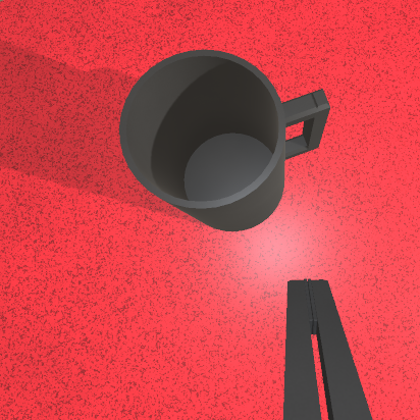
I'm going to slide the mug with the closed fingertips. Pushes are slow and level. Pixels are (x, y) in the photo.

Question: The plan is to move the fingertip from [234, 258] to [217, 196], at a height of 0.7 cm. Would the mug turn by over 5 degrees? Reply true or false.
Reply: true
